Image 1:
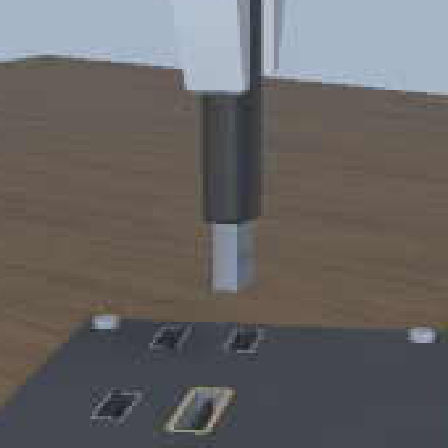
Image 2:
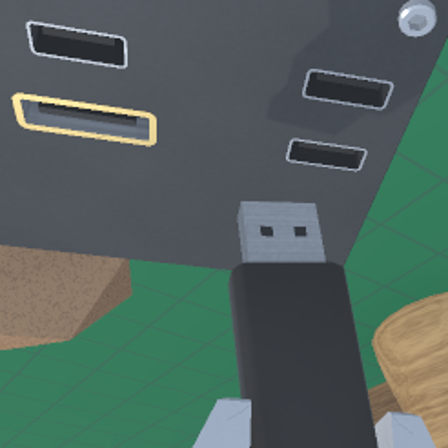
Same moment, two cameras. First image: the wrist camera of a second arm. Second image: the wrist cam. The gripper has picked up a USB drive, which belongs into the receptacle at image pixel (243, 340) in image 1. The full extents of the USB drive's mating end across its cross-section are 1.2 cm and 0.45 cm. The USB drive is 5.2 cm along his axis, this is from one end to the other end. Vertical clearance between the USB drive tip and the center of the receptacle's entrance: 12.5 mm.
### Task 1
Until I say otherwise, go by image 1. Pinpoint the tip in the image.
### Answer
x=233, y=287
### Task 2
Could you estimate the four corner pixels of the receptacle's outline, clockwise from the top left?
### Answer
x=237, y=330, x=261, y=331, x=250, y=351, x=225, y=349
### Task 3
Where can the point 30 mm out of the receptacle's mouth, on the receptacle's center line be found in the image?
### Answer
x=238, y=180
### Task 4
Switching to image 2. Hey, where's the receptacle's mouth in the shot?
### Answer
x=326, y=155
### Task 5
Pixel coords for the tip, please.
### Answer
x=276, y=209
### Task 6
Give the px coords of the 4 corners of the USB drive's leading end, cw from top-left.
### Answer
x=240, y=199, x=315, y=202, x=309, y=218, x=236, y=217
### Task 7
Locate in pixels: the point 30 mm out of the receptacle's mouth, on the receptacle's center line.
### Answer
x=328, y=310
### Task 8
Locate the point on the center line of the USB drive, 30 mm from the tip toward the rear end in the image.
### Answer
x=302, y=382
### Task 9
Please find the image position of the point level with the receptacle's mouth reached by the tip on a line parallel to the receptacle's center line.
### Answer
x=277, y=148
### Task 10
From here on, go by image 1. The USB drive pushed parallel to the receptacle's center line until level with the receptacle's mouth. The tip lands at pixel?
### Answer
x=235, y=353
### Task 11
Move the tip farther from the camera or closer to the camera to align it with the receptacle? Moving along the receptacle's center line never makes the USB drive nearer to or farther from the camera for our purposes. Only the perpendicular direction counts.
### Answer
farther
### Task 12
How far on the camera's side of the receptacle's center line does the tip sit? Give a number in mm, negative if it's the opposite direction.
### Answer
8
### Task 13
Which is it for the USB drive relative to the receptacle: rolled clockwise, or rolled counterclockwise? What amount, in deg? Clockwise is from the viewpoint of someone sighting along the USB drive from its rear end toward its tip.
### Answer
clockwise, 2°
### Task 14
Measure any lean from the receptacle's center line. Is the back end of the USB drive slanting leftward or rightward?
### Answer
It slants rightward.
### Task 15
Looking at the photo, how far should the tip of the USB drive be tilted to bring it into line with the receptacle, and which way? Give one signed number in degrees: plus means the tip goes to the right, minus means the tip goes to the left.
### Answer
2°
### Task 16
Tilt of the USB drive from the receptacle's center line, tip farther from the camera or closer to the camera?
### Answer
closer
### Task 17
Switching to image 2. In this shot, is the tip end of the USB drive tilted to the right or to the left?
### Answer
It's tilted to the left.
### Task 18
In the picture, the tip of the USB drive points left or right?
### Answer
left
